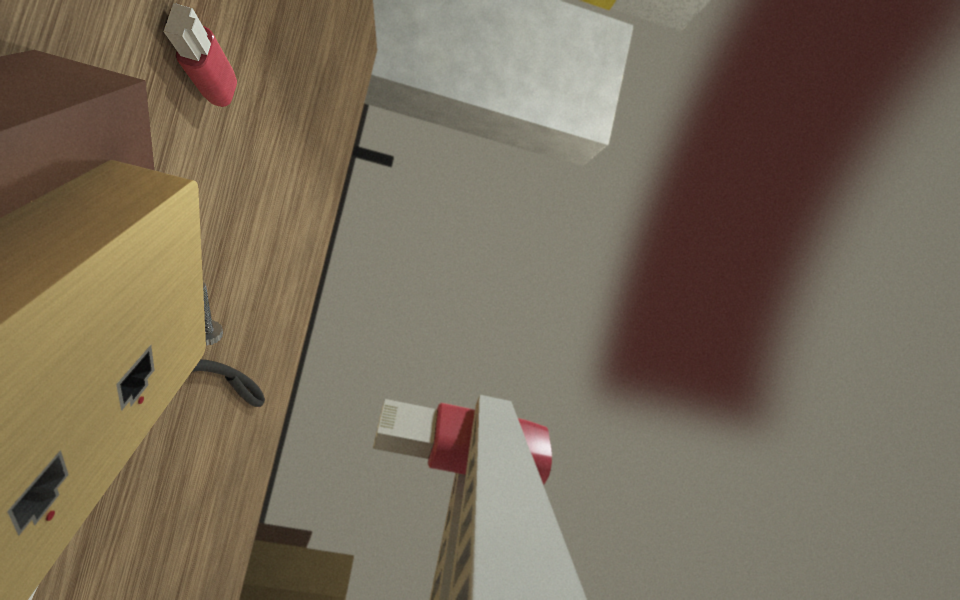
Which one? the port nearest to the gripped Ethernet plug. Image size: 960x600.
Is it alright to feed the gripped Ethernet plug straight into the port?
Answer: Yes. It's lined up and straight, so push it straight in.
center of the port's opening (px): [136, 376]
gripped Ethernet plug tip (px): [378, 423]
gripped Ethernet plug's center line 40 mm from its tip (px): [521, 450]
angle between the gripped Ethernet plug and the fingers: 90°
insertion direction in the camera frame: [-0.96, -0.23, -0.15]
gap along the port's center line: 60 mm
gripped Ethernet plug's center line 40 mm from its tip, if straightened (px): [521, 450]
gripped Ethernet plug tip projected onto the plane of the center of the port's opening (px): [136, 376]
